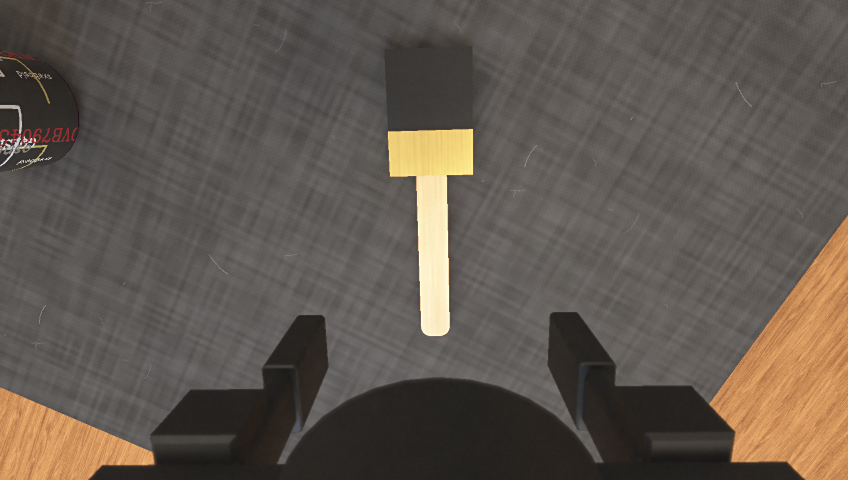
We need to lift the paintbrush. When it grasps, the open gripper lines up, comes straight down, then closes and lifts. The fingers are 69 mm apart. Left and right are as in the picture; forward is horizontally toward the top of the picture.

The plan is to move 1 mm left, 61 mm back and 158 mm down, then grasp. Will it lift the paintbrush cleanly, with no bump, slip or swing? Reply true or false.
true

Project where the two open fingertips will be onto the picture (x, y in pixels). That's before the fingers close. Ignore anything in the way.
(381, 321) and (487, 320)

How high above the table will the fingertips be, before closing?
5 mm

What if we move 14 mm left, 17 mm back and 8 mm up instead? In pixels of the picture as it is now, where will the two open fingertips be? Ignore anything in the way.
(278, 404) and (504, 402)

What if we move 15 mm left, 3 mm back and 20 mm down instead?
(295, 324) and (490, 321)

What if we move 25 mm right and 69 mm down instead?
(413, 274) and (568, 272)

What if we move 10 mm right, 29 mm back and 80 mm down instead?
(384, 325) and (527, 323)
